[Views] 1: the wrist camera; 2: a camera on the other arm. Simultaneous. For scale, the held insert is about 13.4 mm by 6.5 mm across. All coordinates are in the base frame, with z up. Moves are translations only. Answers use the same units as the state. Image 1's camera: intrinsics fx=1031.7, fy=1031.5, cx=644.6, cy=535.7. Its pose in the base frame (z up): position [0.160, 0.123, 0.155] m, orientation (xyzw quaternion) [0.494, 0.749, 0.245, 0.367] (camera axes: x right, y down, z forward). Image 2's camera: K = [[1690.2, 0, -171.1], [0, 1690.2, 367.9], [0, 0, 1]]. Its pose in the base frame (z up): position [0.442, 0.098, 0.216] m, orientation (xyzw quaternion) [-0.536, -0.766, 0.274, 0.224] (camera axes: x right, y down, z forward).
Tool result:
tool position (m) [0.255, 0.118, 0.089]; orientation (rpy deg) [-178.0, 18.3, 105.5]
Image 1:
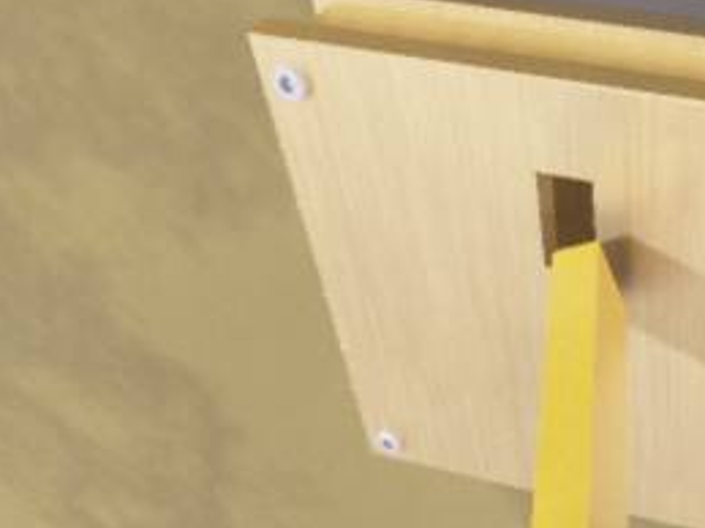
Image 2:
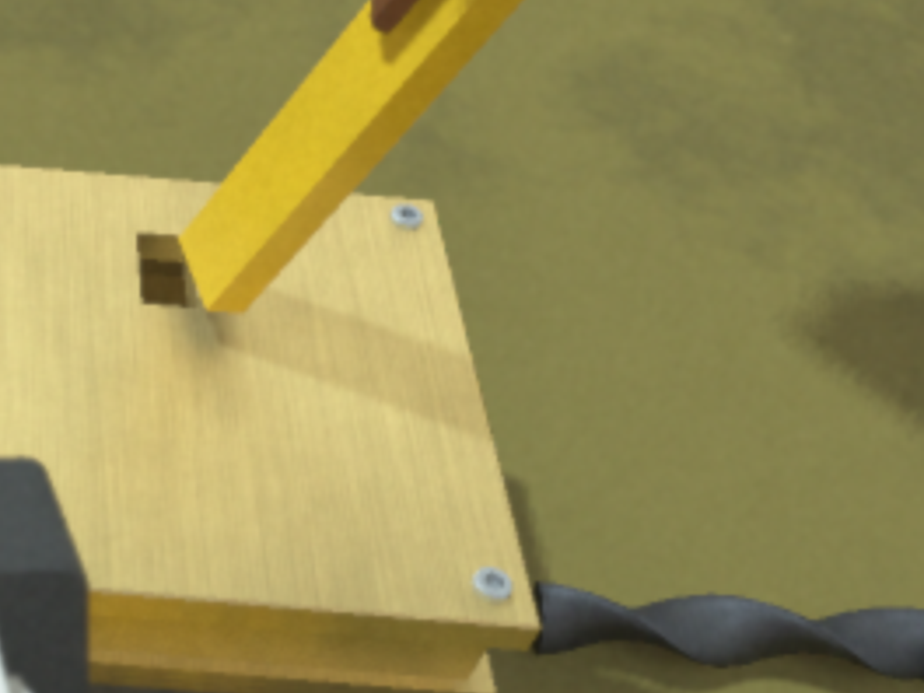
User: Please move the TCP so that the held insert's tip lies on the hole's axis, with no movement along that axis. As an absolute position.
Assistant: [0.251, 0.112, 0.089]
